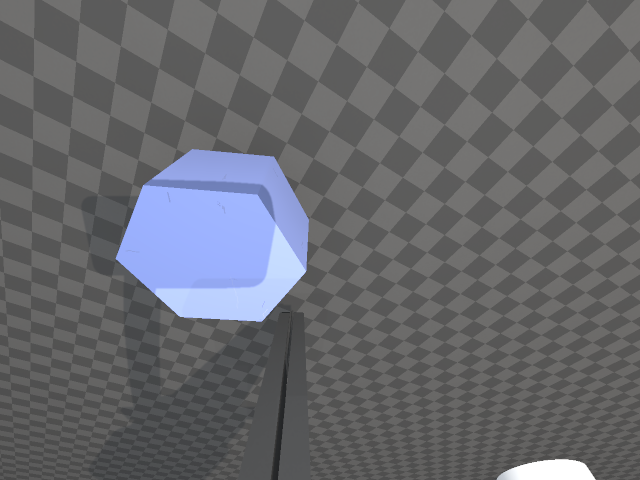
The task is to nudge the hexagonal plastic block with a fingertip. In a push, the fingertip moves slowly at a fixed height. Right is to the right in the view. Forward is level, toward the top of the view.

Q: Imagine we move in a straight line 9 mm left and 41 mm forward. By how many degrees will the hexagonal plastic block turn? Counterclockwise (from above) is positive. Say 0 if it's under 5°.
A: 11

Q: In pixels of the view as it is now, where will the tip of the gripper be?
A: (264, 251)
